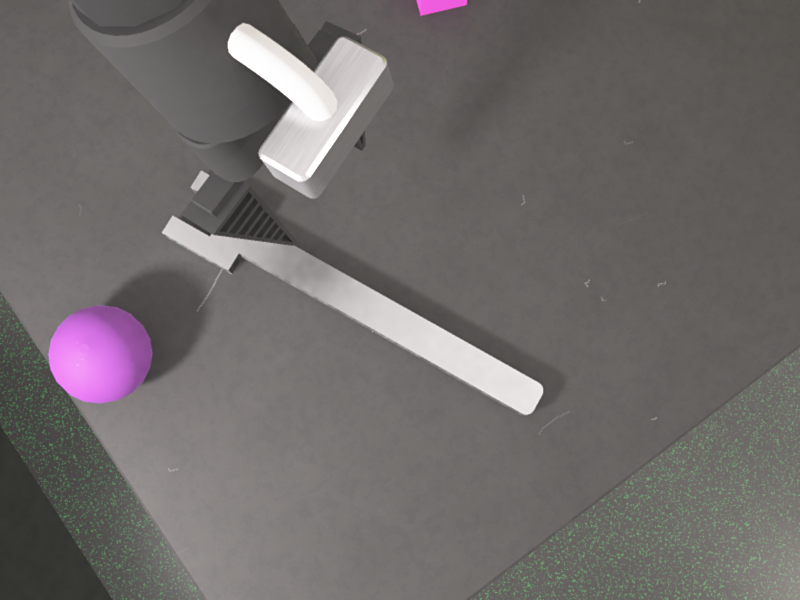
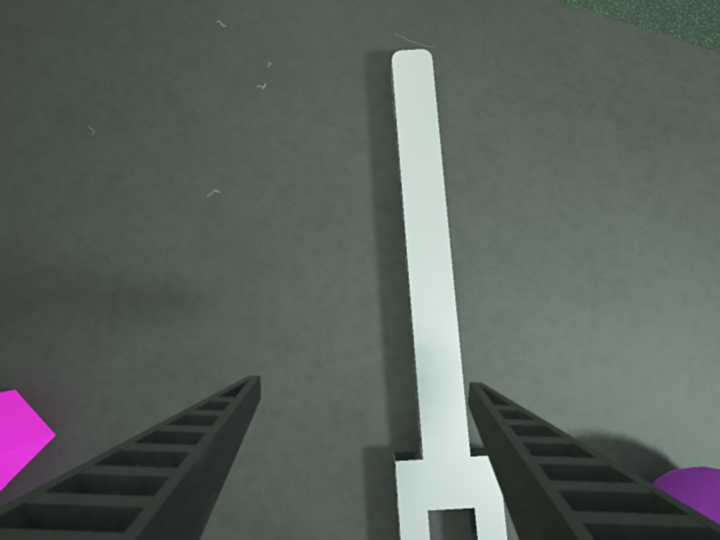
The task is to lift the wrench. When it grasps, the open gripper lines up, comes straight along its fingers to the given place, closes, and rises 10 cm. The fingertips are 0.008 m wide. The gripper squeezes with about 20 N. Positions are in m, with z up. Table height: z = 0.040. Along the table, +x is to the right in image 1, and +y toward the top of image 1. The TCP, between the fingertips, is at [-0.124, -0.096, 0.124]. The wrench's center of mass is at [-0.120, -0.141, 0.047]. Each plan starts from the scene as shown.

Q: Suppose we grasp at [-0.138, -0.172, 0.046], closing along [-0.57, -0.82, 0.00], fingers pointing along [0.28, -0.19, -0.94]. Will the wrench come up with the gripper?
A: No.

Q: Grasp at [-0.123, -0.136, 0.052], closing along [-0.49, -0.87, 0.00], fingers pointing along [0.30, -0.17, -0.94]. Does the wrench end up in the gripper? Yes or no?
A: Yes

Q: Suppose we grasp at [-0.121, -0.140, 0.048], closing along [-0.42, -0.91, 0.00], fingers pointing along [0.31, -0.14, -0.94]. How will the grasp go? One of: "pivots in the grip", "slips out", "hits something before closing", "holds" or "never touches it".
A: holds

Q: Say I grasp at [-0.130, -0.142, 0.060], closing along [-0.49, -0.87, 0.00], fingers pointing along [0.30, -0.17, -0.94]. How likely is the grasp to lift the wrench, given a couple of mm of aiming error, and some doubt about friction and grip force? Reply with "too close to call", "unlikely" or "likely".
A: unlikely

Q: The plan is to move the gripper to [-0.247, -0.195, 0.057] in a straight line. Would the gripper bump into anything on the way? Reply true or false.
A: true

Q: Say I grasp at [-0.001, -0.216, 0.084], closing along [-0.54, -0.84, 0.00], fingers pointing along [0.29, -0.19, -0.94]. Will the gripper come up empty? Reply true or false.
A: true

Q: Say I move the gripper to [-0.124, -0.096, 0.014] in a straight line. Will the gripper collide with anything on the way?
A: Yes.

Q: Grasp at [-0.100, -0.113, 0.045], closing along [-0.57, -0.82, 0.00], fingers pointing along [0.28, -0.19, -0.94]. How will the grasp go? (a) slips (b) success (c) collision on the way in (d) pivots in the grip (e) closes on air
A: c

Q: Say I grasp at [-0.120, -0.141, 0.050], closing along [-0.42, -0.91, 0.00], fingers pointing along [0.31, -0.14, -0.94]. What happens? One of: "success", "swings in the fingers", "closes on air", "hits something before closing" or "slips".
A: success

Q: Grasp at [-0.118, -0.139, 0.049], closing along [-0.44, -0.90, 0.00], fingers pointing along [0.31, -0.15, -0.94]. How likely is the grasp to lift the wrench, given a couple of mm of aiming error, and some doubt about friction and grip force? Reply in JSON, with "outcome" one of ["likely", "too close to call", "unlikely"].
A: {"outcome": "likely"}

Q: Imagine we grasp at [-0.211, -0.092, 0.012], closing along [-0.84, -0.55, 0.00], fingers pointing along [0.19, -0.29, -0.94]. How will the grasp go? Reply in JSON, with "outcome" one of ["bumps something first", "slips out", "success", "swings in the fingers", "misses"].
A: {"outcome": "bumps something first"}
